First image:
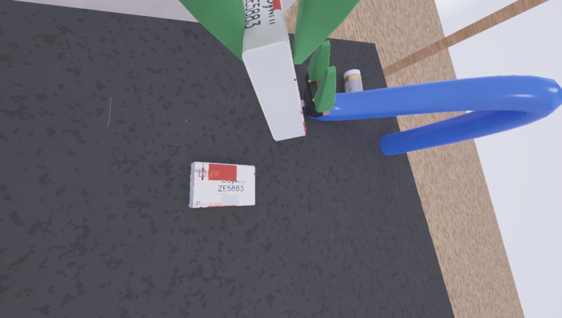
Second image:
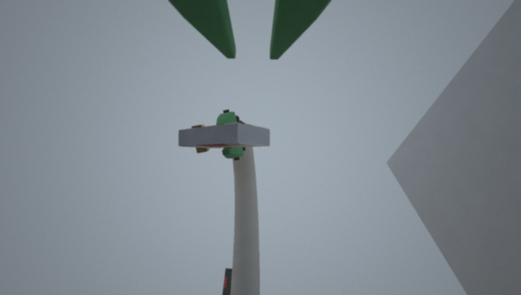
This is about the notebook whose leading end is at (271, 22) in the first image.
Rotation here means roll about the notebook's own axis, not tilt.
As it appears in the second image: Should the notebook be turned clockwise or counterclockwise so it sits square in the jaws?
Counterclockwise
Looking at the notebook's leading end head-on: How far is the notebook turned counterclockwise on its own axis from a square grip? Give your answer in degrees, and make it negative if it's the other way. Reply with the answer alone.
-14
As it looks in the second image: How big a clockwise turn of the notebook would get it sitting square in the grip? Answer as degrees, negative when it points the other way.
-14
